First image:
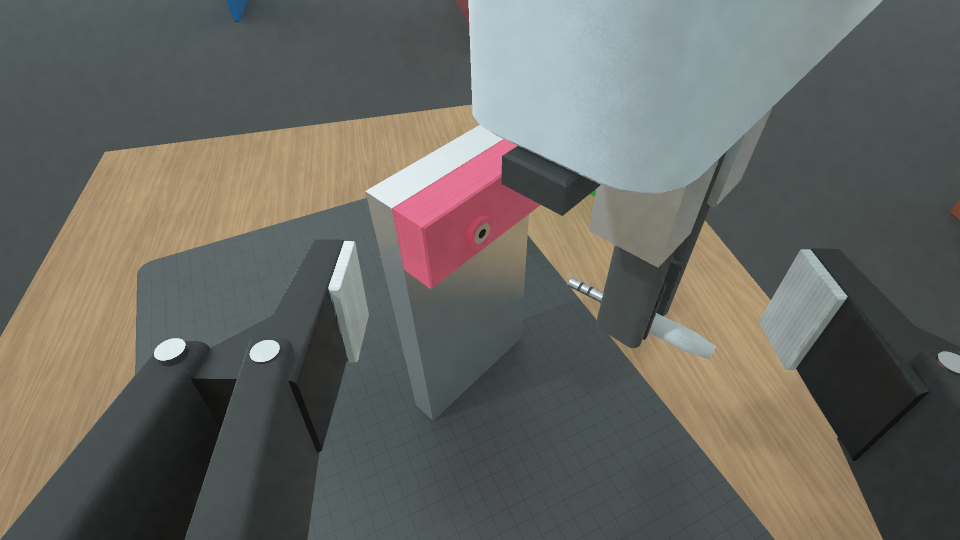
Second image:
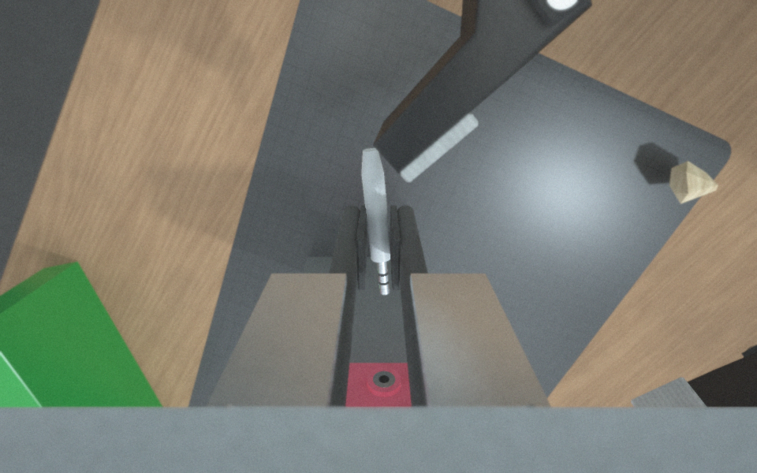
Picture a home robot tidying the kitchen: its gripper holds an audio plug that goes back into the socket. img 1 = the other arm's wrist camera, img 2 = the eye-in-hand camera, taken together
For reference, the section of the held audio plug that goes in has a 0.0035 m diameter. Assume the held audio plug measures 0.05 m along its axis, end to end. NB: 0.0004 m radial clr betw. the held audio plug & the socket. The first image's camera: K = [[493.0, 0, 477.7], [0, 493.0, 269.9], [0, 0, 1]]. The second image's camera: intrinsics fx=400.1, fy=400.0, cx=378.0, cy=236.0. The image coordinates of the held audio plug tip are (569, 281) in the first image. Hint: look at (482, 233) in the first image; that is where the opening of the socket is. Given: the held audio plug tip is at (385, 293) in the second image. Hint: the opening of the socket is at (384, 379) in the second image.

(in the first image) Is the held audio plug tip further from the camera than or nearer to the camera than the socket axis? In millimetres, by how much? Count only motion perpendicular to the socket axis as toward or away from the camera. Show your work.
The first image: tip at (569, 281), socket at (482, 233)
The second image: tip at (385, 293), socket at (384, 379)
Let g be the gap along the axis, d the offset away from the first image's camera, and s the offset downward in the first image
s ≈ -1.6 mm
In the first image it looks 34.7 mm out along the axis: 0.86 g + 0.51 d = 34.7
In the second image it looks 0.1 mm across the axis (right is positive): -0.64 d + 0.77 s = 0.1
Solving: g = 41.6 mm, d = -2.1 mm
=> 2.1 mm nearer

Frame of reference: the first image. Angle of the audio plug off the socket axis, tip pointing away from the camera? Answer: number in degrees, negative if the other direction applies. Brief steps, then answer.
If it were straight, the audio plug would be seen about 70° from end-on
It's seen about 74° from end-on
Its rear end leans 74 - 70 = 4° further from the camera, so its tip points nearer to the camera
=> -4

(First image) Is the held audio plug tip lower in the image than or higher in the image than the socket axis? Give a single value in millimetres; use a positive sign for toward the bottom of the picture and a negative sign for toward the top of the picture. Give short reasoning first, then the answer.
Tip at (569, 281), socket at (482, 233)
Gap along the axis ≈ 41.7 mm
Pushed straight in, it lands at (481, 228)
Its miss has a component of 4.1 px toward the top of the picture
Scale that way ≈ 2.55 px/mm
Offset = 4.1 / 2.55 = 1.6 mm
=> -1.6

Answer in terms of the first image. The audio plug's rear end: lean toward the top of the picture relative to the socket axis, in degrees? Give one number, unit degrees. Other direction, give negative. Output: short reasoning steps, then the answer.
Tip at (569, 281)
50 mm back along its center line: (711, 352)
If it were straight, that would be at (705, 363)
The difference has a component of 12.5 px toward the top of the picture
At about 3.31 px/mm, that's 12.5 / 3.31 = 3.8 mm
Its rear end leans asin(3.8 / 50) = 4° that way, so its tip points toward the bottom of the picture
=> 4

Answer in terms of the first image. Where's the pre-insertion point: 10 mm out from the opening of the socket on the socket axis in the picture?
(501, 245)

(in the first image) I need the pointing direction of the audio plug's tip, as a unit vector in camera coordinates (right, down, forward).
[-0.79, -0.43, 0.44]

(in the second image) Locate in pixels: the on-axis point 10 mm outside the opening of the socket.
(384, 359)

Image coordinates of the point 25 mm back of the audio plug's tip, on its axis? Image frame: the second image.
(378, 227)

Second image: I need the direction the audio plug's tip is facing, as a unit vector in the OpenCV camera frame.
[0.09, 0.91, 0.41]

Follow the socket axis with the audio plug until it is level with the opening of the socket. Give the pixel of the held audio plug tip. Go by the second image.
(384, 384)

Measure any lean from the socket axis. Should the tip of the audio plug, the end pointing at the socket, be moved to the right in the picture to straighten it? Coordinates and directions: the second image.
No

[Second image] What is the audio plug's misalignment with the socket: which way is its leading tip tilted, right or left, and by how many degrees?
Right, 5 degrees

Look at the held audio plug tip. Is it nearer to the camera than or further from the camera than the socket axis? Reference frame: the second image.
nearer
